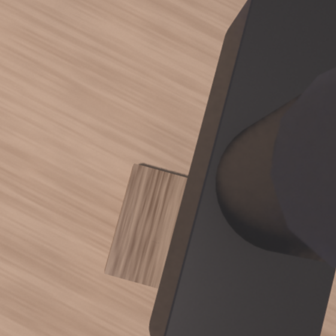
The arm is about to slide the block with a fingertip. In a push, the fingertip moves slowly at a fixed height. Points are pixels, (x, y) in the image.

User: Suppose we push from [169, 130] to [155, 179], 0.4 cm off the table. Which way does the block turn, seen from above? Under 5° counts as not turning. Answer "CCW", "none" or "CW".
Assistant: none
